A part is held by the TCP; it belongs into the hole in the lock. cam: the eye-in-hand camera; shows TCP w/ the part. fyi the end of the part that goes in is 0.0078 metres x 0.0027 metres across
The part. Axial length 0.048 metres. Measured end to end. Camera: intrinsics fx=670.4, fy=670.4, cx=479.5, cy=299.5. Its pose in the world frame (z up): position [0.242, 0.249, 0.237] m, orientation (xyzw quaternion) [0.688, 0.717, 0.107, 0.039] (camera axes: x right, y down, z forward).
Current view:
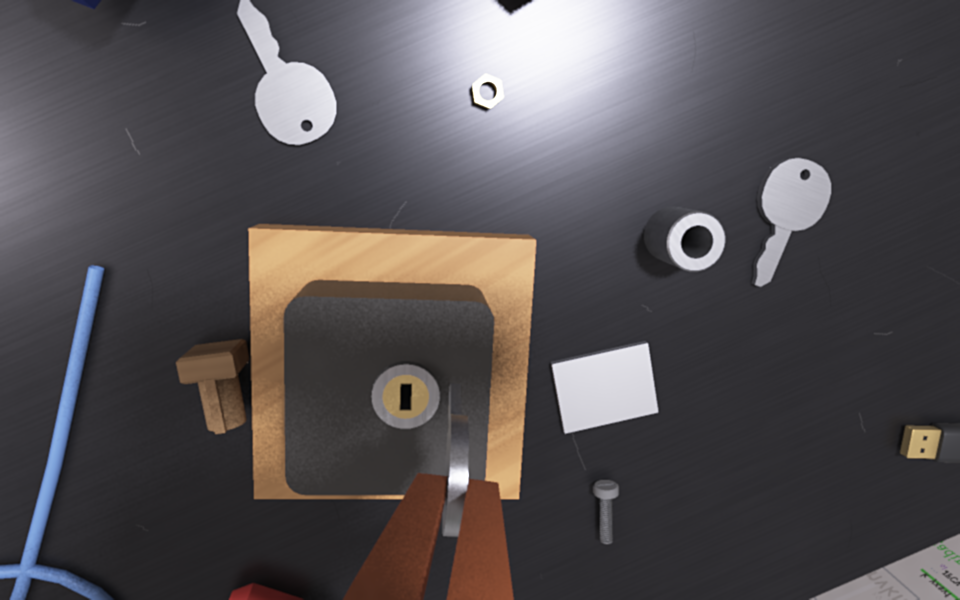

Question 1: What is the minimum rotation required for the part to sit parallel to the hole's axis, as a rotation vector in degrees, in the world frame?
[-2, -12, 0]
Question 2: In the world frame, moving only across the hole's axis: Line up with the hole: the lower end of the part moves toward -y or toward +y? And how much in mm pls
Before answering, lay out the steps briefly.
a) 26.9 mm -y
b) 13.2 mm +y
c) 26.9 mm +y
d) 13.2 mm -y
Move to the right ≈ -13.8 mm, along [-0.08, 1.00, 0.00]
Move further from the camera ≈ 7.9 mm, along [1.00, 0.08, 0.00]
y: -13.8 × 1.0 + 7.9 × 0.08 = -13.2 mm
Answer: d
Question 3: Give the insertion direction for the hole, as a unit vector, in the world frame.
[0.00, 0.00, -1.00]
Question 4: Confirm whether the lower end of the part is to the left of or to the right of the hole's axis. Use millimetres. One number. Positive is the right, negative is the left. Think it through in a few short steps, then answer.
Tip at (454, 390), hole at (405, 396)
Gap along the axis ≈ 18.7 mm
Pushed straight in, it lands at (451, 369)
Its miss has a component of 46.5 px to the right
Scale that way ≈ 3.37 px/mm
Offset = 46.5 / 3.37 = 13.8 mm
Answer: 13.8
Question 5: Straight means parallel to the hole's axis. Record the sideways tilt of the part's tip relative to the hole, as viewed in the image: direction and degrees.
Right, 3°
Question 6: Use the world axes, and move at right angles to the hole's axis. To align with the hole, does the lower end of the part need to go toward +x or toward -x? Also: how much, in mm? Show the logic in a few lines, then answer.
Move to the right ≈ -13.8 mm, along [-0.08, 1.00, 0.00]
Move further from the camera ≈ 7.9 mm, along [1.00, 0.08, 0.00]
x: -13.8 × -0.08 + 7.9 × 1.0 = 9.0 mm
Answer: 9.0 mm +x
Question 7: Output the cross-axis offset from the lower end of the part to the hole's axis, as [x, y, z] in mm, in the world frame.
[8.9, -13.2, 0.0]
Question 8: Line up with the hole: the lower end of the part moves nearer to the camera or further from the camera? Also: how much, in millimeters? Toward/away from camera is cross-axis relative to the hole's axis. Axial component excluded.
7.9 mm further
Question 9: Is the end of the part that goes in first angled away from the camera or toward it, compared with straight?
toward
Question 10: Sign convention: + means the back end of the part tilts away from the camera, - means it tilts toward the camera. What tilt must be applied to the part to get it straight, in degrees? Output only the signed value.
-12
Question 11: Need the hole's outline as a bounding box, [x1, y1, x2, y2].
[399, 383, 412, 410]
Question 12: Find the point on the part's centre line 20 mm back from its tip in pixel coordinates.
(454, 434)
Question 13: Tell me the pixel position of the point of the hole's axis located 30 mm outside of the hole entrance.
(403, 437)
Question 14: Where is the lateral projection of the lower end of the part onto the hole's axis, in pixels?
(404, 420)
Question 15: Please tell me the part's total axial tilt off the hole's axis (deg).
12
